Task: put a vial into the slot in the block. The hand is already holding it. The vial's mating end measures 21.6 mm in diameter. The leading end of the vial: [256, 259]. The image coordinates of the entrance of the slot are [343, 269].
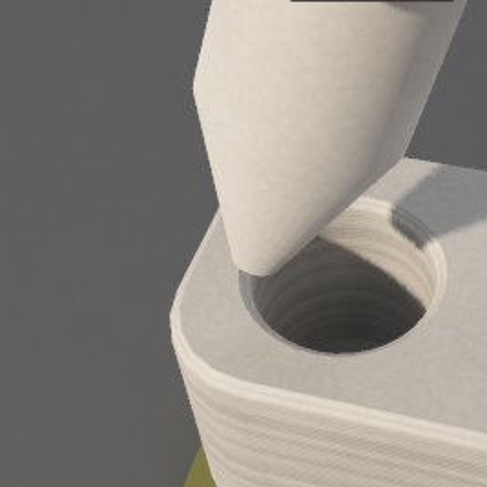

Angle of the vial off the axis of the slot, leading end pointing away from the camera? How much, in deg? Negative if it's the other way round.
-9
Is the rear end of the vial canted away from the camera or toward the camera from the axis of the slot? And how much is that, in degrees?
Away, 9°
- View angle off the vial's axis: 52°
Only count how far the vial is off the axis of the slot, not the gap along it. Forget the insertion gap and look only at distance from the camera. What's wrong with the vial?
Too close to the camera.
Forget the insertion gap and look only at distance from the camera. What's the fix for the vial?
Move it away from the camera.
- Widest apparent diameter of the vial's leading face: 49 px
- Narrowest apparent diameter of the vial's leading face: 30 px
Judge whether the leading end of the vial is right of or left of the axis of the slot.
Left
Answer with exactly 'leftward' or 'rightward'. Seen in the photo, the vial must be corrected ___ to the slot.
rightward
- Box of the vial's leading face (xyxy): [231, 243, 279, 275]
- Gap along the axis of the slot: 9.1 mm
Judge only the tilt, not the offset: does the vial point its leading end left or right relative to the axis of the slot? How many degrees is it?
Left, 20°
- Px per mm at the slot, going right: 8.2
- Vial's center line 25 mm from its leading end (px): [319, 60]
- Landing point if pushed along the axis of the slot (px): [263, 310]
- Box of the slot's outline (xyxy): [249, 202, 436, 346]
